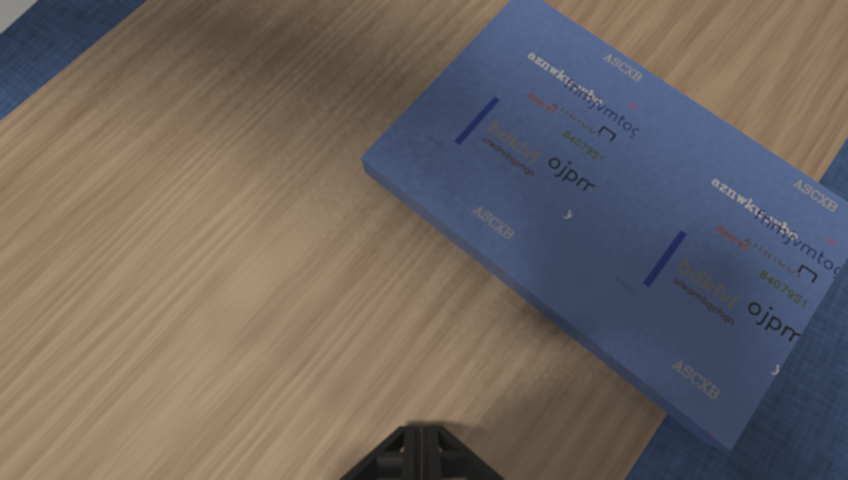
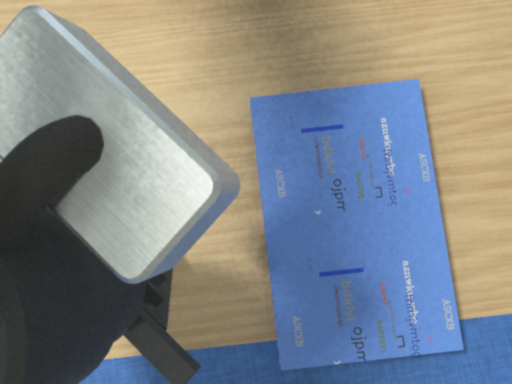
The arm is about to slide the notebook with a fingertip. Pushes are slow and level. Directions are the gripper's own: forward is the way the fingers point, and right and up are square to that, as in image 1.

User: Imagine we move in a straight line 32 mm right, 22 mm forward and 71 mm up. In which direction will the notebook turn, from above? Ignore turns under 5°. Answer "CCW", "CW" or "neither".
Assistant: CW
